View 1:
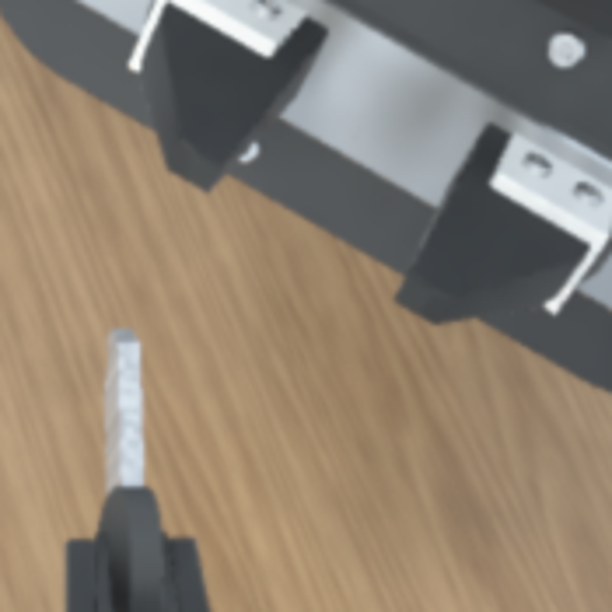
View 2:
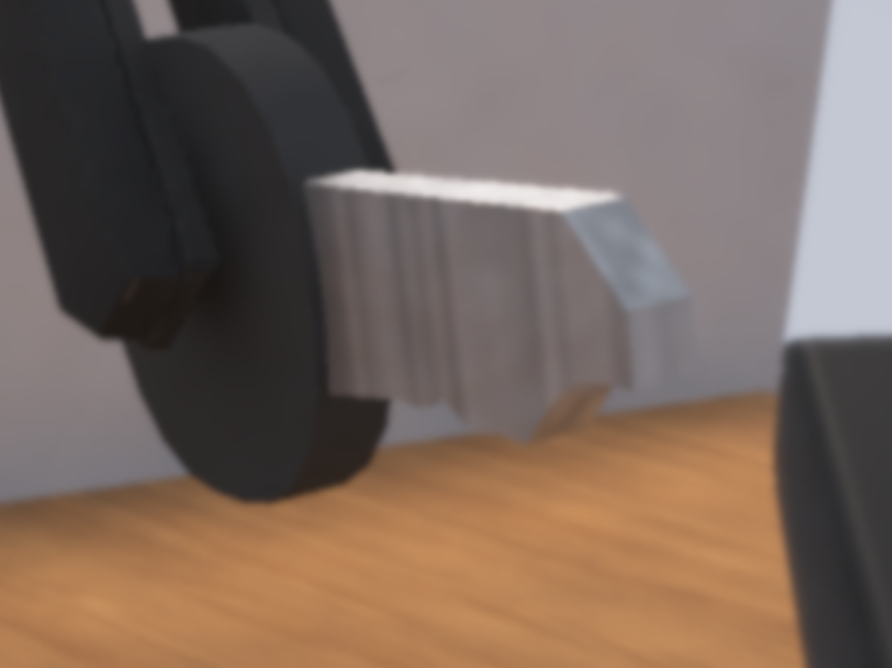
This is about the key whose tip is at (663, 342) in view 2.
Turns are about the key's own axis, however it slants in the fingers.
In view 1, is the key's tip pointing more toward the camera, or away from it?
away

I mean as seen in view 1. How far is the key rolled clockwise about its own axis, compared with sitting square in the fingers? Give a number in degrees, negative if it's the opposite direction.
10.8
